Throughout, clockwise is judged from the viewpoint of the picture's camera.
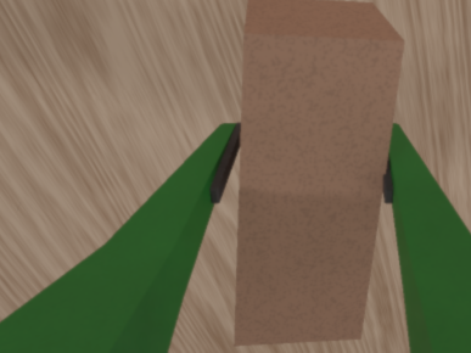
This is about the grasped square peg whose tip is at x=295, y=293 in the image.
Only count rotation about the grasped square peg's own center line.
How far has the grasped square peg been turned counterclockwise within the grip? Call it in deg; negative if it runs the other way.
8
